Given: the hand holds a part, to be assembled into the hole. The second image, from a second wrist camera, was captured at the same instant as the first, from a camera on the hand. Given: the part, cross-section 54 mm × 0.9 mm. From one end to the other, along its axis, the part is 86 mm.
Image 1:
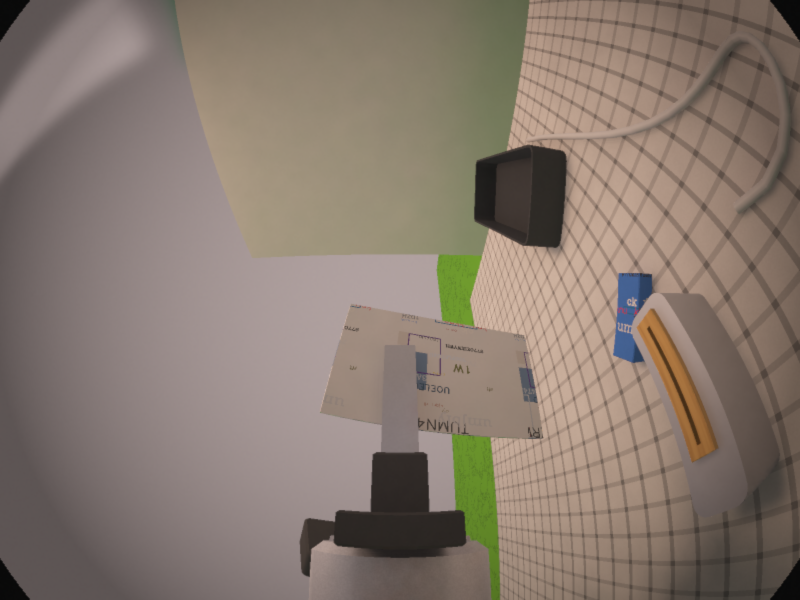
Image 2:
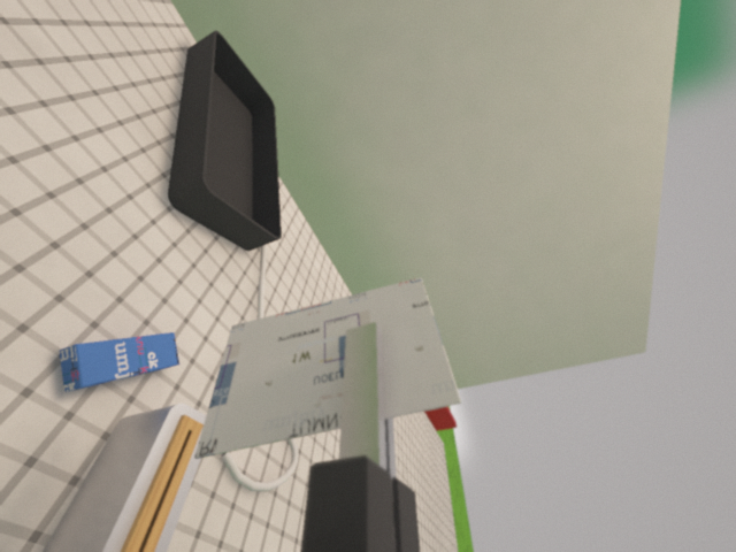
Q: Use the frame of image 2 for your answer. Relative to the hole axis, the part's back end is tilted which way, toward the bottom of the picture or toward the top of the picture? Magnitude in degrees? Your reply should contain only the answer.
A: 1 degree up
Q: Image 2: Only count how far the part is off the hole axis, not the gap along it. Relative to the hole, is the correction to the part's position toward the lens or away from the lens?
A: Away from the lens
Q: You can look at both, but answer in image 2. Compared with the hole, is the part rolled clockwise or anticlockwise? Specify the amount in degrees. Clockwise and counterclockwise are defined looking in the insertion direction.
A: 2 degrees anticlockwise
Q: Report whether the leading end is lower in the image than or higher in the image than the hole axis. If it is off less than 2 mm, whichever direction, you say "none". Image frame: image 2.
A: Higher
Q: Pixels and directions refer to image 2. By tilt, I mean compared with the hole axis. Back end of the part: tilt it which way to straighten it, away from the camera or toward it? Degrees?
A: Toward the camera, 11°
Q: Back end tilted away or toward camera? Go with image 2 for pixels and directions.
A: away
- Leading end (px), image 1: (534, 382)
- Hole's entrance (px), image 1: (674, 381)
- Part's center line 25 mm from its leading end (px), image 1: (483, 376)
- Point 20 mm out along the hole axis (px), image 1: (644, 389)
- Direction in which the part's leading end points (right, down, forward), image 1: [0.98, 0.18, 0.04]
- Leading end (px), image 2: (216, 381)
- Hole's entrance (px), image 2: (163, 496)
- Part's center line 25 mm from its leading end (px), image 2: (277, 367)
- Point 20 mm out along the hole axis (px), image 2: (199, 491)
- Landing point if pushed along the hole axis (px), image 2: (130, 404)
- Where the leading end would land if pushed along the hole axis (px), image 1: (612, 372)
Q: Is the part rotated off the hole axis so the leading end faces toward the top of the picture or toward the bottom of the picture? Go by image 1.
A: Down
